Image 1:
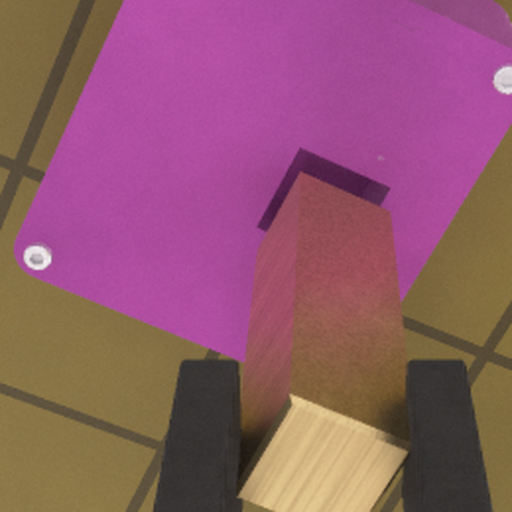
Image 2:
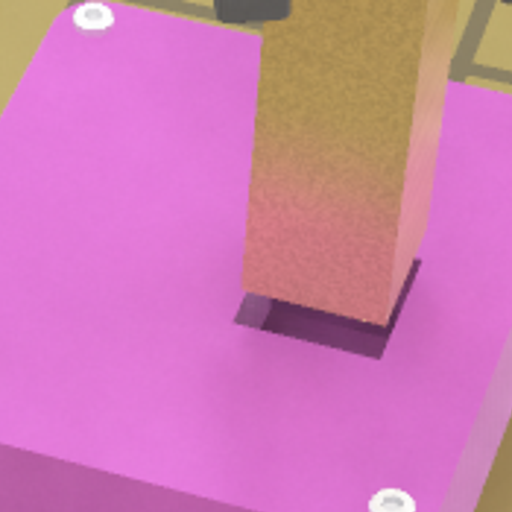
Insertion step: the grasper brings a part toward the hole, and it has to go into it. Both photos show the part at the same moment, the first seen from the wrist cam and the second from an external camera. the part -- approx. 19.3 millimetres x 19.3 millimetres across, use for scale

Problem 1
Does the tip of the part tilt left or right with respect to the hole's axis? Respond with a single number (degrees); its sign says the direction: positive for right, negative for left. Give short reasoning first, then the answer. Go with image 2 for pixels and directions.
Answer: Tip at (333, 264)
30 mm back along its center line: (354, 83)
If it were straight, that would be at (353, 83)
The difference has a component of 0.2 px right
At about 8.19 px/mm, that's 0.2 / 8.19 = 0.0 mm
Its tail end leans asin(0.0 / 30) = 0° that way
Answer: 0
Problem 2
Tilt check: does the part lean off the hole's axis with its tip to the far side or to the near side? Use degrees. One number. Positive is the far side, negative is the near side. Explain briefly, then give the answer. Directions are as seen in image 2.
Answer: If it were straight, the part would be seen about 47° from end-on
It's seen about 47° from end-on
Its tail end leans 47 - 47 = 0°
Answer: 0
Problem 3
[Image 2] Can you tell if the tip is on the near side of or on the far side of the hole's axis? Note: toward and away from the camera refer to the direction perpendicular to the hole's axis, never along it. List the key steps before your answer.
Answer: Image 2: tip at (333, 264), hole at (328, 291)
Image 1: tip at (323, 228), hole at (323, 207)
Let g be the gap along the axis, d the offset away from image 2's camera, and s the offset to the right in image 2
s ≈ 0.3 mm
In image 2 it looks 3.5 mm out along the axis: 0.73 g + 0.68 d = 3.5
In image 1 it looks 4.0 mm out along the axis: 0.5 g - 0.84 d + 0.21 s = 4.0
Solving: g = 5.9 mm, d = -1.2 mm
Answer: near side
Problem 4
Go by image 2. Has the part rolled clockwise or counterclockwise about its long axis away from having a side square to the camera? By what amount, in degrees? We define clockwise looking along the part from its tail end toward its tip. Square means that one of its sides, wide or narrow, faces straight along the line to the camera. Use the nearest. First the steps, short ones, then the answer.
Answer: Across its tip, its midline runs from (268, 247) to (399, 280)
Square to the camera, that would run from (266, 257) to (401, 270)
So it's rolled about 12° clockwise
Answer: 12° clockwise
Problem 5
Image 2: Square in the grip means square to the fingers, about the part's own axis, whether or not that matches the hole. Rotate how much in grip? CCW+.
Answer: +26°
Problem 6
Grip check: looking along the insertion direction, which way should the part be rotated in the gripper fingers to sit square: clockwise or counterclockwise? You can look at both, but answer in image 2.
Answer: Counterclockwise
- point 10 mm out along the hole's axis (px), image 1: (323, 234)
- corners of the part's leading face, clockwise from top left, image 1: (302, 174), (384, 210), (343, 280), (263, 246)
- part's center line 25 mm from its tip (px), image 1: (323, 304)
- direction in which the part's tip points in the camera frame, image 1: [0.00, -0.36, 0.93]
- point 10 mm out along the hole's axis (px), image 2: (334, 234)
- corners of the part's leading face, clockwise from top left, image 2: (288, 204), (417, 236), (380, 324), (248, 291)
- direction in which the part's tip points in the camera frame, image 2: [0.01, 0.62, 0.78]
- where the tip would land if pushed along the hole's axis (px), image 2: (330, 297)
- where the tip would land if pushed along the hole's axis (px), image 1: (323, 213)
